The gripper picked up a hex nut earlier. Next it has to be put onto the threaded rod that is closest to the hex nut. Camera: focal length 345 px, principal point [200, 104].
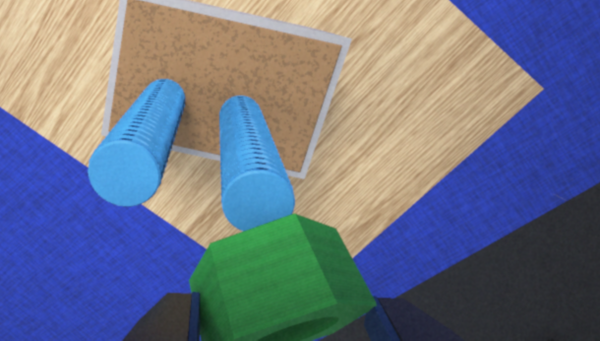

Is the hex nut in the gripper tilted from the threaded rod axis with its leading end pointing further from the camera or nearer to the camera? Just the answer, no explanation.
Nearer
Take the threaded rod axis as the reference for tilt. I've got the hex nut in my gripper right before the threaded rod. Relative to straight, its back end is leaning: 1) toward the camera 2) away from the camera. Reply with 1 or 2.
2
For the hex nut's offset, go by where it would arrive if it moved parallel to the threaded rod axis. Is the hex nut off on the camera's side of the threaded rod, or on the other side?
the other side
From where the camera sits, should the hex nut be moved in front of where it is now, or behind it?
in front
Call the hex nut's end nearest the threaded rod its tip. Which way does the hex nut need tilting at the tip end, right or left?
Right
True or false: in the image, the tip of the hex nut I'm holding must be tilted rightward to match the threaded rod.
True
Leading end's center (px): [261, 253]
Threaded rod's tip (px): [258, 204]
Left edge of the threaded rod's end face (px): [224, 209]
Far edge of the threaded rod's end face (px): [263, 233]
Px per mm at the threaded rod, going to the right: 3.2
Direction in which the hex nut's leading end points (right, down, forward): [-0.23, -0.69, 0.69]
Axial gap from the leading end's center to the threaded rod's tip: 13.1 mm
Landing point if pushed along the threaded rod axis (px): [256, 224]
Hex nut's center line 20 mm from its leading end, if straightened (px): [272, 314]
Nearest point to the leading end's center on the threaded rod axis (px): [263, 230]
